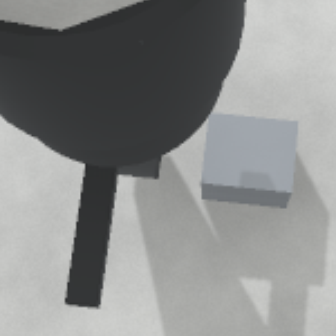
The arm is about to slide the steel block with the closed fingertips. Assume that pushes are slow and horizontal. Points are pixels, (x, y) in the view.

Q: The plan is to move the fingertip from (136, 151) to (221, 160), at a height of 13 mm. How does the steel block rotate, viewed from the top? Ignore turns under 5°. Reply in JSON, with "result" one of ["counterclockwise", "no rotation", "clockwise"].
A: {"result": "no rotation"}
